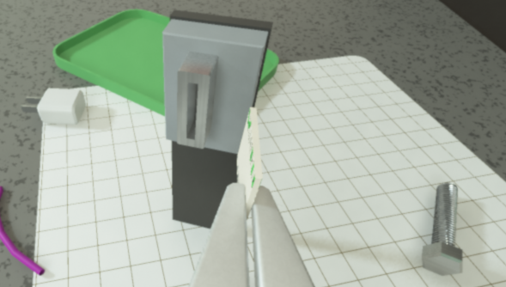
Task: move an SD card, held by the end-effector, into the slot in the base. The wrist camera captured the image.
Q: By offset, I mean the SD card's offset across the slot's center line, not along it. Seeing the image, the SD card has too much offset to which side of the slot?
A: The right

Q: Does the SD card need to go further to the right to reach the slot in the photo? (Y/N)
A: N

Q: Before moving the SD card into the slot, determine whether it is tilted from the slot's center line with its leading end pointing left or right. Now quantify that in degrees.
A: left, 10.9°

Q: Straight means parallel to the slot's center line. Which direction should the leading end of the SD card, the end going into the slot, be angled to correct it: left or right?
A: right

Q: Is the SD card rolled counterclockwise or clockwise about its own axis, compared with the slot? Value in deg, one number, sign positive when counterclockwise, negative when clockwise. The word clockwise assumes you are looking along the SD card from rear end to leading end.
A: -2.5

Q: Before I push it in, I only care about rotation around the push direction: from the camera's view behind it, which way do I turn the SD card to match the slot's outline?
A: Counterclockwise
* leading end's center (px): (245, 134)
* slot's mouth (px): (191, 113)
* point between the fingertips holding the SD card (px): (247, 187)
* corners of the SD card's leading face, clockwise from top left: (250, 106), (256, 107), (242, 158), (236, 158)
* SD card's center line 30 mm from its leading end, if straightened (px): (230, 196)
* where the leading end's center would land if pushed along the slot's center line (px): (247, 128)
